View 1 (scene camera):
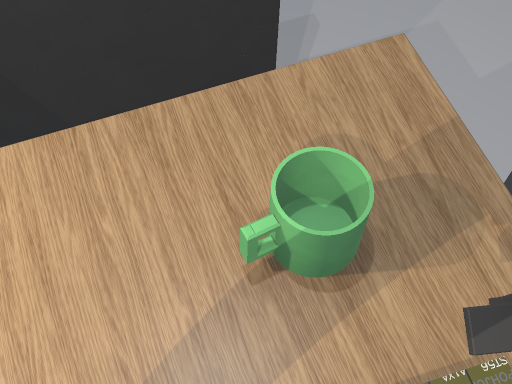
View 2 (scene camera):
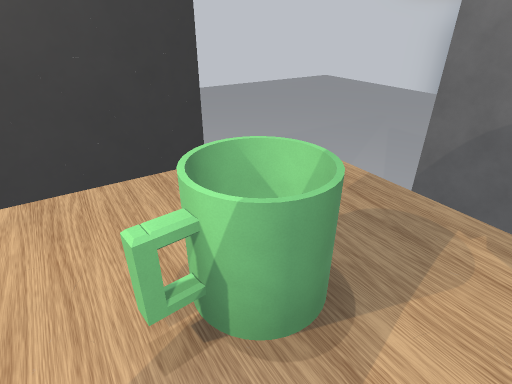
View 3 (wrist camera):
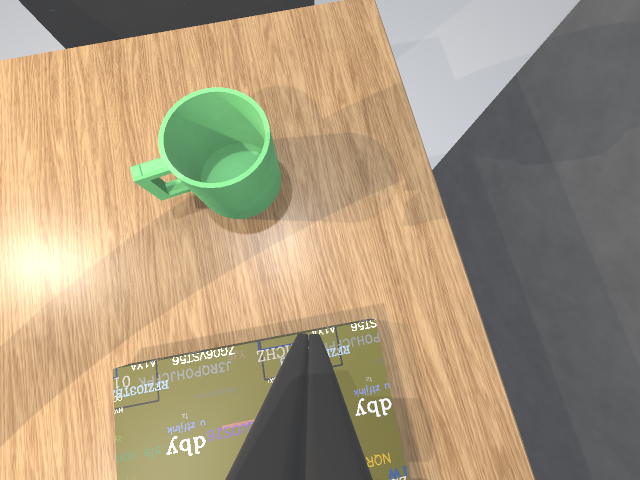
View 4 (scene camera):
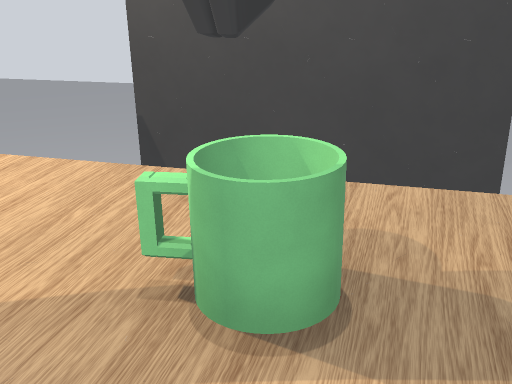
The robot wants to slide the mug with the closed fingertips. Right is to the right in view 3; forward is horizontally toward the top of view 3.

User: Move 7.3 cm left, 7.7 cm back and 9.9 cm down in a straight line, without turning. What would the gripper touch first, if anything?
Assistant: Nothing
